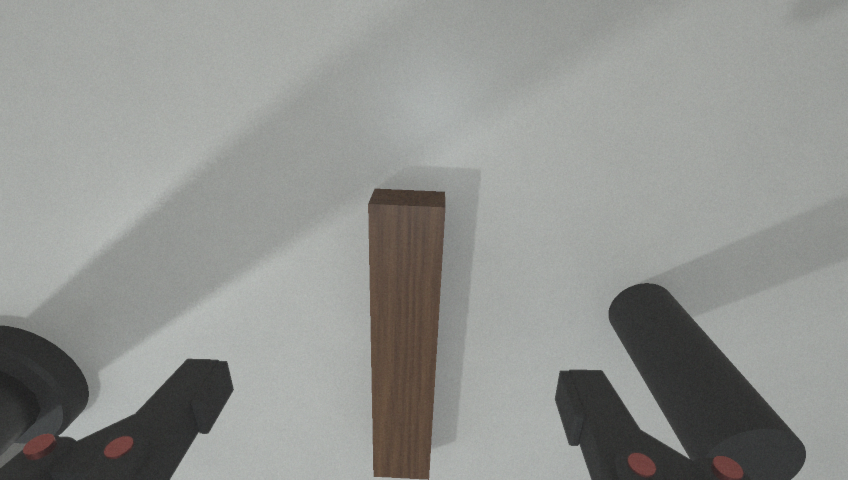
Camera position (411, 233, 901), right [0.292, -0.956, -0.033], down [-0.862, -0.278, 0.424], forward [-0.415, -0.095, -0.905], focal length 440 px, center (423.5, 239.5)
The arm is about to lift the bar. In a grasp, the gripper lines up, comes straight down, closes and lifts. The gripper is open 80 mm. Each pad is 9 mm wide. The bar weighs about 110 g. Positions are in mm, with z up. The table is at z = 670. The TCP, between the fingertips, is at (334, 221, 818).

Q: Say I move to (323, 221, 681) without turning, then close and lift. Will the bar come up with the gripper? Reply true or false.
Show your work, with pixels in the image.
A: Open fingertips: (337, 211) and (486, 214)
Their height above the table: 11 mm
Way in: clear.
The fingers overlap it by 13 mm from their tips.
Width at the pads: 38 mm
Once gripped, the pads press on it head-on.
Weight: about 110 g
Center of mass: (405, 350), 92 mm horizontally from the middle of where it's gripped
The pads can hold that.
Answer: true

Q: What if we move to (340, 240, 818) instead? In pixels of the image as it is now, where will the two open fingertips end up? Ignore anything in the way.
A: (155, 336) and (492, 345)

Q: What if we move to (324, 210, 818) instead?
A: (269, 413) and (579, 423)

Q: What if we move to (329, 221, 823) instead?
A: (220, 404) and (552, 415)
